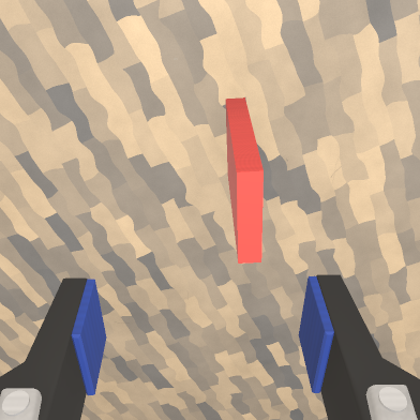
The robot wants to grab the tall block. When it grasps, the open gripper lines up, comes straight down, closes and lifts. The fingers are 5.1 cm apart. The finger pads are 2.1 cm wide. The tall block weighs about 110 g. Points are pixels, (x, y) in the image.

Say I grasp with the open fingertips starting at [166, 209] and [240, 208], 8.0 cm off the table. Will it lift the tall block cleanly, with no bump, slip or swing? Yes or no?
No
